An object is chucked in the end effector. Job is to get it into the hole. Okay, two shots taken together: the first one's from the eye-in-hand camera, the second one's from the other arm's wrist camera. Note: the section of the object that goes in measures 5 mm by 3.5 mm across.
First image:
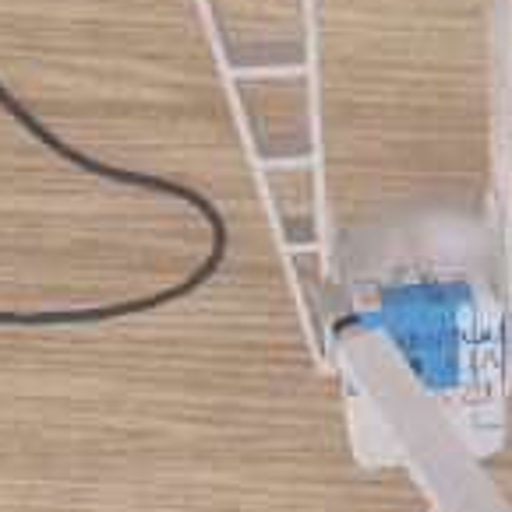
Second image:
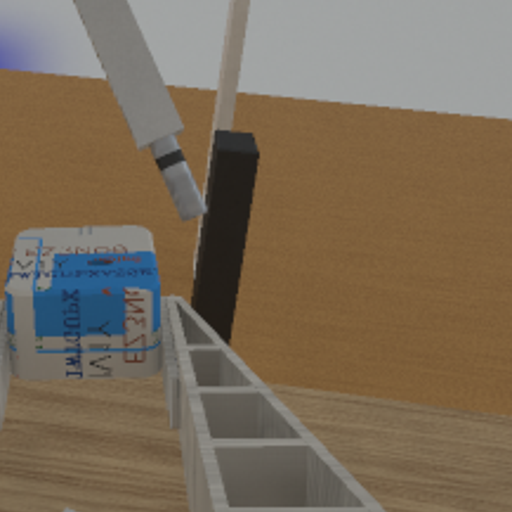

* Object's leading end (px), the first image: [320, 285]
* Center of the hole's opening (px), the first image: [409, 369]
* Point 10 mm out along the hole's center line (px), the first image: [416, 391]
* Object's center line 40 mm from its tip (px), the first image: [432, 452]
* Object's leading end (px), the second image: [195, 216]
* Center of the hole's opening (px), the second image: [99, 261]
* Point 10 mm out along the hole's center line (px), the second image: [98, 217]
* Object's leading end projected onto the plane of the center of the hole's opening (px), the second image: [195, 317]
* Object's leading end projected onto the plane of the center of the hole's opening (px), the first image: [313, 248]
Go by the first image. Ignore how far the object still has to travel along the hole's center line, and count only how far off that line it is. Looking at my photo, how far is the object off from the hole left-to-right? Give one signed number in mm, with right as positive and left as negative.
-12.0 mm
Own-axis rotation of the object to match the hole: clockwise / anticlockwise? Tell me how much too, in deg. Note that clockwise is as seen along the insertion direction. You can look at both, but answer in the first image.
Can't tell exactly from this view: probably between 23.0° clockwise and 14.0° anticlockwise. A closer look or another angle would help.
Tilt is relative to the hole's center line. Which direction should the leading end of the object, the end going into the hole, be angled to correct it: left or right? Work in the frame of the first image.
right
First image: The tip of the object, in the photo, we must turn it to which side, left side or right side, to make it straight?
right
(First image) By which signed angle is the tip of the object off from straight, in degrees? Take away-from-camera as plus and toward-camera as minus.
-29.4°
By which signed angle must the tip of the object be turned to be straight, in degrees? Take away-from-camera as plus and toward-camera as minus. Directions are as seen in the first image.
+29.4°
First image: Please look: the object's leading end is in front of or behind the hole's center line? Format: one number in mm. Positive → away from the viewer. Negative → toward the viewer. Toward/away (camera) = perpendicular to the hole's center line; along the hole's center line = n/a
-29.5
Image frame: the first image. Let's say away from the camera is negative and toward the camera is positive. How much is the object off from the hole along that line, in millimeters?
+29.5 mm
